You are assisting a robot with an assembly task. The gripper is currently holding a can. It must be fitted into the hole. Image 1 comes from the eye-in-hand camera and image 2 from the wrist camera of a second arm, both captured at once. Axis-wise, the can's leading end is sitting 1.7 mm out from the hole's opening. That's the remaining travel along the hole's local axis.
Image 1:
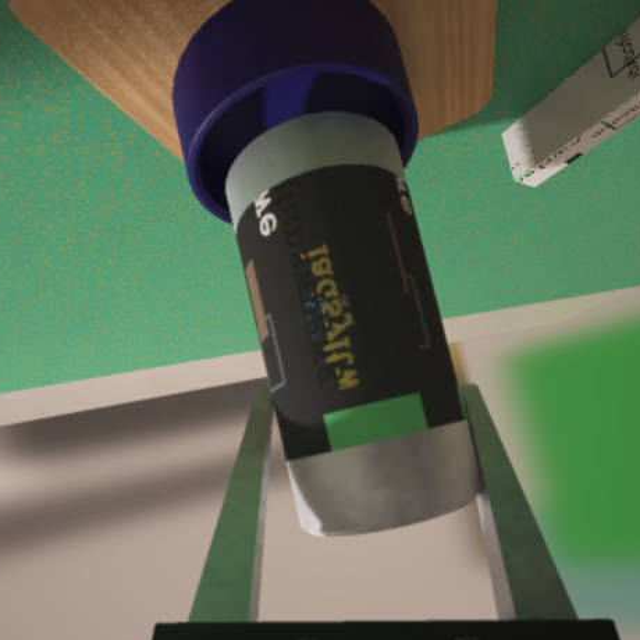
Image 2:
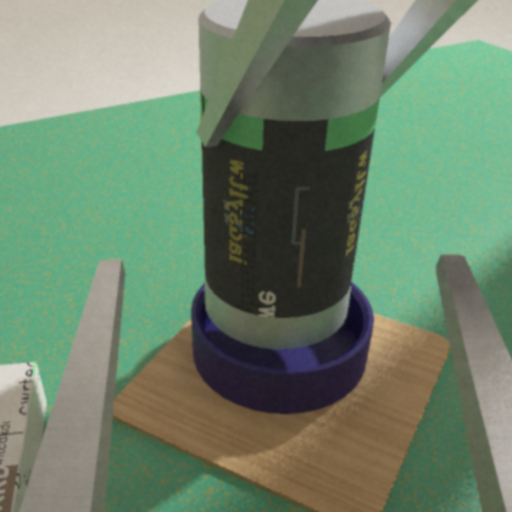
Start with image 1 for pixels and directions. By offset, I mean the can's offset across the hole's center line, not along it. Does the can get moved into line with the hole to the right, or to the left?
left
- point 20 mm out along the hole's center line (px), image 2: (284, 270)
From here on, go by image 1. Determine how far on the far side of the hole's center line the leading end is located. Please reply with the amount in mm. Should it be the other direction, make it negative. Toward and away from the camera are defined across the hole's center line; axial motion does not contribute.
2
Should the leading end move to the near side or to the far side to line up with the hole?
near side
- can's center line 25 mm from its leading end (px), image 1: (328, 245)
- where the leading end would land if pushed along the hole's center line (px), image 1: (311, 173)
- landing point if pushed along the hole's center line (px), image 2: (275, 308)
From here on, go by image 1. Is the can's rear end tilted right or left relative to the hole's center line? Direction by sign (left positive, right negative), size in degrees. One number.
0
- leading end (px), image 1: (312, 177)
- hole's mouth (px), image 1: (305, 170)
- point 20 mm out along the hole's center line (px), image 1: (319, 225)
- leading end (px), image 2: (275, 305)
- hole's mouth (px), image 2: (281, 308)
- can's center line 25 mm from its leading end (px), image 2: (278, 256)
